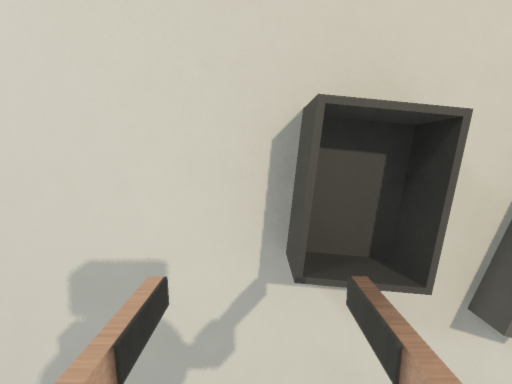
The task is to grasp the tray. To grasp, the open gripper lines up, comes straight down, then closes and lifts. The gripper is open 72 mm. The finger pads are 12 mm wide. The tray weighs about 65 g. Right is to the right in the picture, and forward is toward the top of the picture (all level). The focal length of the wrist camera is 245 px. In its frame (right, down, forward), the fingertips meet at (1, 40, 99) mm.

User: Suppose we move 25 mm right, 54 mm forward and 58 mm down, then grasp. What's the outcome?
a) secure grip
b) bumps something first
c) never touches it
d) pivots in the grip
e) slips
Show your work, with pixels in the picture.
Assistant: Open fingertips: (239, 155) and (359, 154)
Their height above the table: 16 mm
Way in: clear.
The fingers overlap it by 24 mm from their tips.
Width at the pads: 4 mm
Once gripped, the pads press on it head-on.
Weight: about 65 g
Center of mass: (359, 193), 41 mm horizontally from the middle of where it's gripped
The pads can hold that.
Answer: a
